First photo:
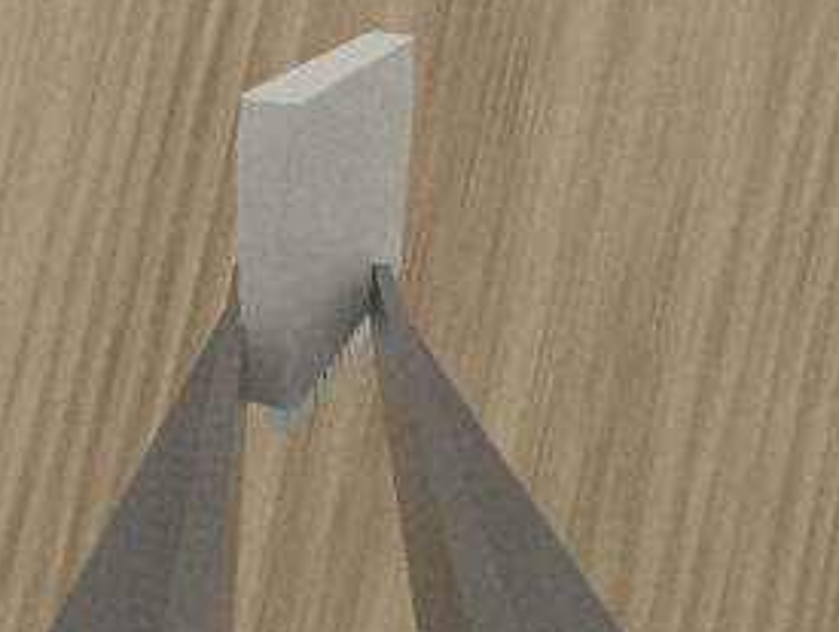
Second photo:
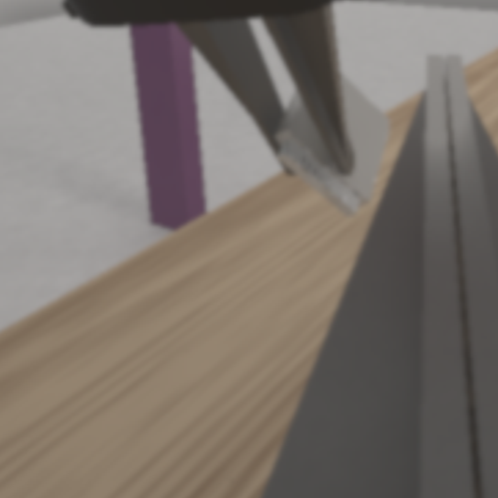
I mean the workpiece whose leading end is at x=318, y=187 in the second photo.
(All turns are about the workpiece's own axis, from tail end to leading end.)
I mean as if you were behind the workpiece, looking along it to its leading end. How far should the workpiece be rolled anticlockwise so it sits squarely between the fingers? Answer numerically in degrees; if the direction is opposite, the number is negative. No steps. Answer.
26
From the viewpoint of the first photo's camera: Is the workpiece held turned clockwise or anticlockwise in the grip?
Clockwise
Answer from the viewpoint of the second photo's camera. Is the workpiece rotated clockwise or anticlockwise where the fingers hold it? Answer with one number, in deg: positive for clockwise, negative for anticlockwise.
-26
